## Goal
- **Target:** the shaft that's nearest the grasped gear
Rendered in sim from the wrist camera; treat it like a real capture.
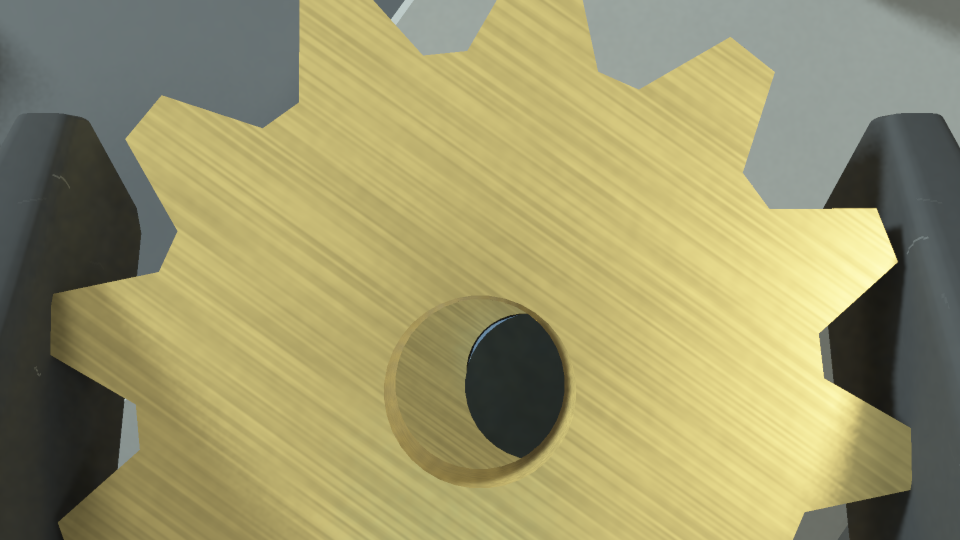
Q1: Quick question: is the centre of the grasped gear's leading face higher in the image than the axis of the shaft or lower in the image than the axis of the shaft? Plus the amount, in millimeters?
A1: higher, 0.5 mm

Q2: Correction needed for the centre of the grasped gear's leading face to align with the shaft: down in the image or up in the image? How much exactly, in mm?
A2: down, 0.5 mm

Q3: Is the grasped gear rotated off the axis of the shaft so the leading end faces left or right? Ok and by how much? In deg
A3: 0.0 degrees
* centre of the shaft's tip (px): [538, 386]
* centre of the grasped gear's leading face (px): [480, 383]
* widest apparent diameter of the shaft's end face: 148 px
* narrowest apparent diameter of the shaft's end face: 146 px
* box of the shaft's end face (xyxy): [465, 312, 612, 460]
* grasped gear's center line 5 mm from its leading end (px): [480, 387]
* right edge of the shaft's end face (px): [612, 386]
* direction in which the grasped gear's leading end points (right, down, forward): [0.00, 0.05, 1.00]
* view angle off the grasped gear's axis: 2.8 degrees
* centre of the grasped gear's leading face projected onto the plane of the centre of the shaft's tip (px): [480, 378]
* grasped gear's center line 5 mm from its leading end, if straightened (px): [480, 387]
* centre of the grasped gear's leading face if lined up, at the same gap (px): [544, 392]
